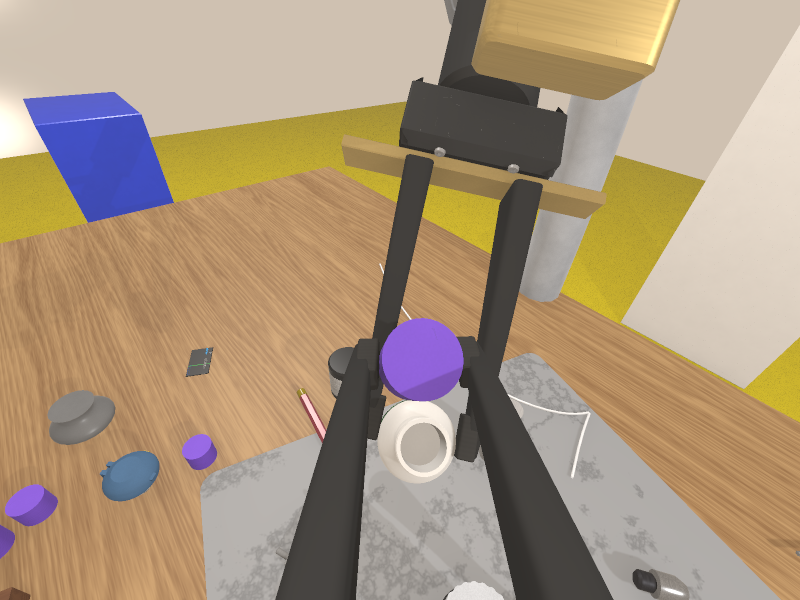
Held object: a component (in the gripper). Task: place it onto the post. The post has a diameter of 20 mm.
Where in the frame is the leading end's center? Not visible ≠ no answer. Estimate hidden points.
[412, 364]

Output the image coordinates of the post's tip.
[423, 447]

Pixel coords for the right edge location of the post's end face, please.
[451, 447]

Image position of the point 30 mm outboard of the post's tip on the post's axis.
[436, 460]

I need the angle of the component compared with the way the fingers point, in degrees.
44

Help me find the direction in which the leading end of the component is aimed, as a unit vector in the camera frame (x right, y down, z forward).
[-0.11, 0.26, 0.96]

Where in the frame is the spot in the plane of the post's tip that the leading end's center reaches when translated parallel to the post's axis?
[412, 364]

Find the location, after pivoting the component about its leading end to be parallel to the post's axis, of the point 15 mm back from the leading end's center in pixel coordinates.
[417, 360]

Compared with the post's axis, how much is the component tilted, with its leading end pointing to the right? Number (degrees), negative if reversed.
-3

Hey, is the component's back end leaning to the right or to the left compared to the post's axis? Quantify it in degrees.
3 deg right

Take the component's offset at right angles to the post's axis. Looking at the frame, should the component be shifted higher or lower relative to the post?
Lower

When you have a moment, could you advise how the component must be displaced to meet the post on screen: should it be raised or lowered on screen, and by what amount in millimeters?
Lowered, 28.6 mm

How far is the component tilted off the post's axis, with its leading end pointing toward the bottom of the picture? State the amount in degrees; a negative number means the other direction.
-1
